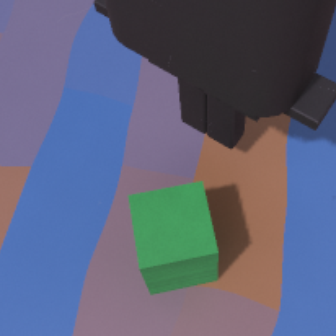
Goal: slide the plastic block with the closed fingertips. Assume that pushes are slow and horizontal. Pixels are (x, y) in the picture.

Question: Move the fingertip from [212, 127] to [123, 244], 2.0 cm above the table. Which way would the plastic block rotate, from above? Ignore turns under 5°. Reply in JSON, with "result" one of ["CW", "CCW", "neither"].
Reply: {"result": "CCW"}

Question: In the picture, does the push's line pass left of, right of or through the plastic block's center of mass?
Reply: Left of it
